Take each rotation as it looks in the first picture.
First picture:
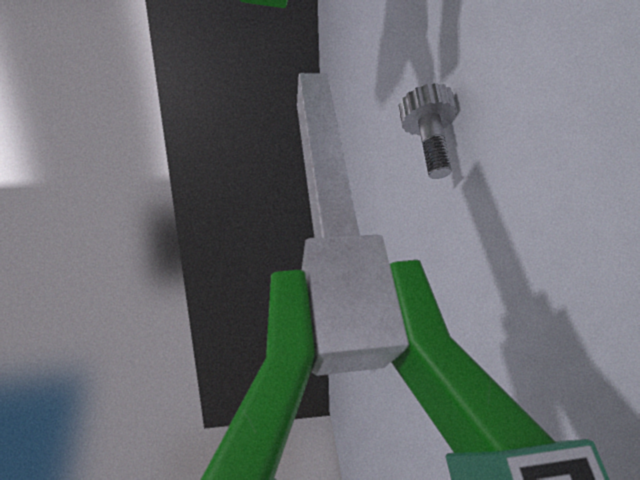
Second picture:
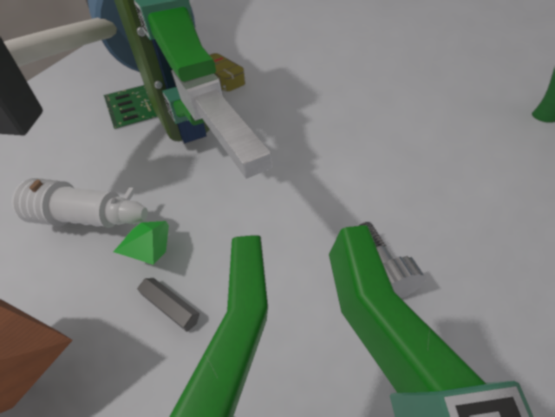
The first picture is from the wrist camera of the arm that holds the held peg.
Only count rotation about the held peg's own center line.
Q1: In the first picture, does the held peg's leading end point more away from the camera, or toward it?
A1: away
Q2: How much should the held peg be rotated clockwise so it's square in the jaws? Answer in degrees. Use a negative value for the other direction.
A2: -3
